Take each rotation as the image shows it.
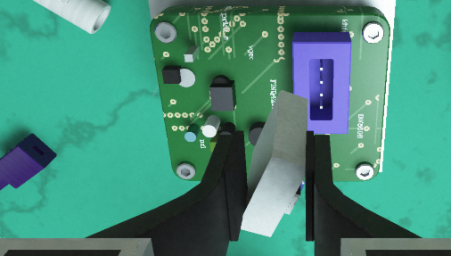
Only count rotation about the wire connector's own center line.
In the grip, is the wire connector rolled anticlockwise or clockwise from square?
Clockwise
